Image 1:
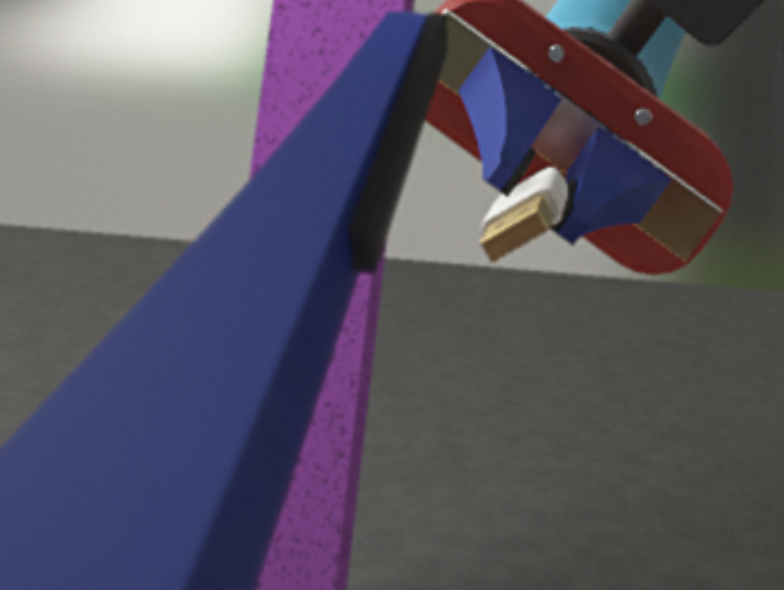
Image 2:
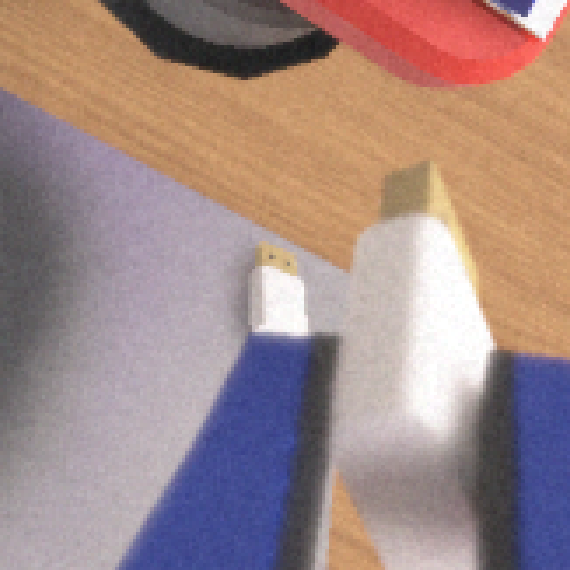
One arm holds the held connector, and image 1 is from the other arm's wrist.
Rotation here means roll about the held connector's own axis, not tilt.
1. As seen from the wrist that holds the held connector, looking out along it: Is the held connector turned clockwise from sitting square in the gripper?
No

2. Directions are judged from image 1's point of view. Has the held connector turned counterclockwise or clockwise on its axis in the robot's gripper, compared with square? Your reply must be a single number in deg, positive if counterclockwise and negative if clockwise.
-24
